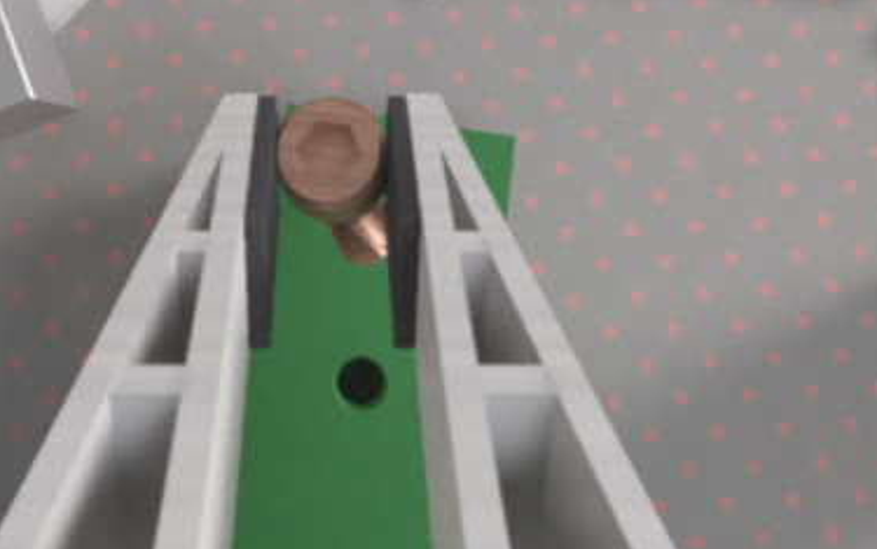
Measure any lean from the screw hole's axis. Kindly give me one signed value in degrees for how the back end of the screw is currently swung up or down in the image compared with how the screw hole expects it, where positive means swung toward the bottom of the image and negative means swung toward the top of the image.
-15°

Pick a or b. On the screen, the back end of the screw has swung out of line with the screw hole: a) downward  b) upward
b

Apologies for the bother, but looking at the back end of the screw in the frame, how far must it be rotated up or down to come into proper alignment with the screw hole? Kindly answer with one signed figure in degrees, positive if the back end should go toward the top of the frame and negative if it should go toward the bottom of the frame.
-15°

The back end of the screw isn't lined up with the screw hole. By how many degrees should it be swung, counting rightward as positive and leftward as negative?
+6°

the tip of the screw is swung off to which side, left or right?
right

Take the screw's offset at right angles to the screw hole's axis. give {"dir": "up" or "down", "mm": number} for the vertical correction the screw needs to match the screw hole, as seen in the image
{"dir": "down", "mm": 27}

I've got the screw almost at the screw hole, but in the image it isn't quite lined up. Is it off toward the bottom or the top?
top
